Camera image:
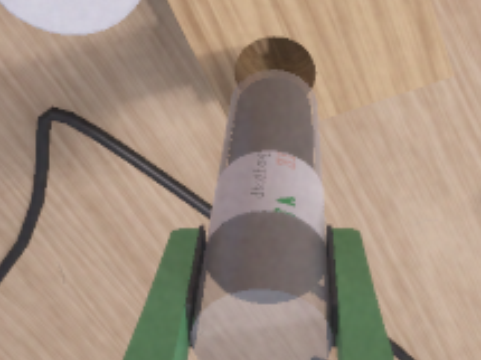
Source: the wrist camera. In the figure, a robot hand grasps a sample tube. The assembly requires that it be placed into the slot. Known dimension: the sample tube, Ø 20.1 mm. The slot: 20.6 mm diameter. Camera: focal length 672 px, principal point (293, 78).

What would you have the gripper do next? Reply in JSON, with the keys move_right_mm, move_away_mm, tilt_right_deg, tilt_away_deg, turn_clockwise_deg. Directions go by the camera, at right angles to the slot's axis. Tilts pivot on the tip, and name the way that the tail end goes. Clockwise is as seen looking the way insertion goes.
{"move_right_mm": -0.1, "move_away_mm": -0.1, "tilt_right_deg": 0, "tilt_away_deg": 0, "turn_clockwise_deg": 0}
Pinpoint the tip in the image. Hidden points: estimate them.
(273, 106)
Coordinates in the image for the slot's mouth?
(275, 73)
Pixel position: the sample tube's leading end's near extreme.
(275, 71)
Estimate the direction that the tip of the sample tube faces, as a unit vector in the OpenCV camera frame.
[0.00, -0.46, 0.89]
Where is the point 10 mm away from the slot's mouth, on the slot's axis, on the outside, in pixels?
(274, 92)
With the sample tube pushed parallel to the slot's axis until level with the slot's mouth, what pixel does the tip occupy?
(275, 73)
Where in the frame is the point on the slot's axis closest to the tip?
(273, 106)
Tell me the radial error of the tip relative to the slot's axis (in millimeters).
0.1 mm
